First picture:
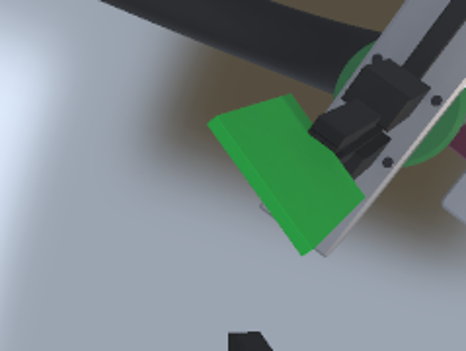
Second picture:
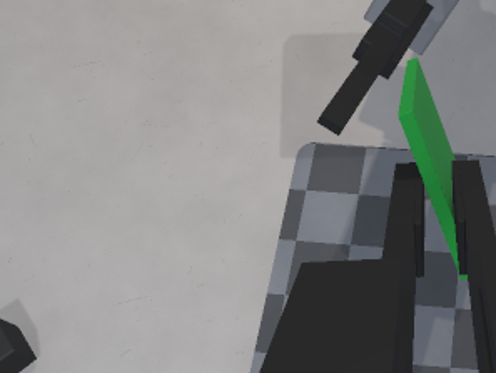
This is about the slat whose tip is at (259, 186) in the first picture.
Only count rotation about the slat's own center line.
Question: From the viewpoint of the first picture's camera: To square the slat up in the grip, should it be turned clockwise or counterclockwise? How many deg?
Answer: 18° counterclockwise

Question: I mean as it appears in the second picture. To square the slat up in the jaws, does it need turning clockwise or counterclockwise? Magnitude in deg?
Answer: 18° clockwise

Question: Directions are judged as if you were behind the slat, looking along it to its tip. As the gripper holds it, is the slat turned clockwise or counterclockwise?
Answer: counterclockwise

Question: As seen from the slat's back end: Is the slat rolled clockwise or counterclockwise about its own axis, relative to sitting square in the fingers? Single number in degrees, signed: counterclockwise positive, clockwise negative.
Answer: 18

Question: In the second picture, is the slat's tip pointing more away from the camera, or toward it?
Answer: away
